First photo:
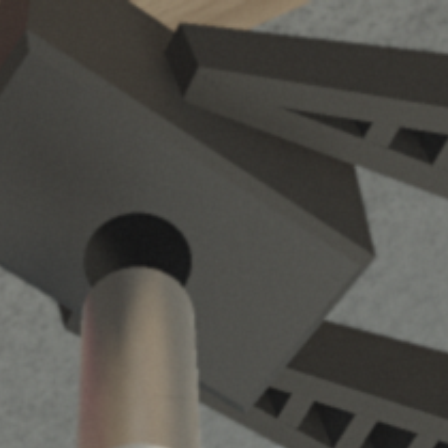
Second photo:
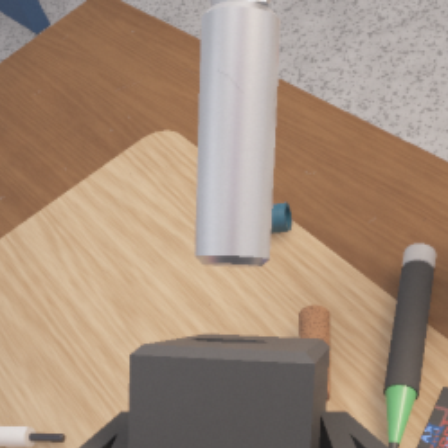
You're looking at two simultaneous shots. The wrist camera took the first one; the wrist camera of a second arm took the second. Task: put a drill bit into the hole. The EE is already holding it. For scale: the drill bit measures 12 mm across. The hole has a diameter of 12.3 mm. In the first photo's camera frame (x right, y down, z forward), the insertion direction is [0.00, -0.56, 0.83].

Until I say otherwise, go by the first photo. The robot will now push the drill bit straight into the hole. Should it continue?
Yes. It's lined up and straight, so guide it straight in.
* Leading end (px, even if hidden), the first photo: (137, 312)
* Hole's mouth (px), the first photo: (137, 262)
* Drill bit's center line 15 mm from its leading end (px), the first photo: (137, 382)
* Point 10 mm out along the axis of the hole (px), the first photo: (137, 303)
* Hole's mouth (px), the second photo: (229, 340)
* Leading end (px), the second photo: (232, 265)
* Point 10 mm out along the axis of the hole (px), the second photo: (231, 277)
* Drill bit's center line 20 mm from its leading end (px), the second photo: (236, 133)
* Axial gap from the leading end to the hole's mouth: 11.9 mm
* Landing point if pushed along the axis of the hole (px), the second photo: (229, 340)
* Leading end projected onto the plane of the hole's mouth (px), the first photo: (137, 262)

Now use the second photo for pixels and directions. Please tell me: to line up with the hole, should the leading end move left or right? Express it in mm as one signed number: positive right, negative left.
0.0
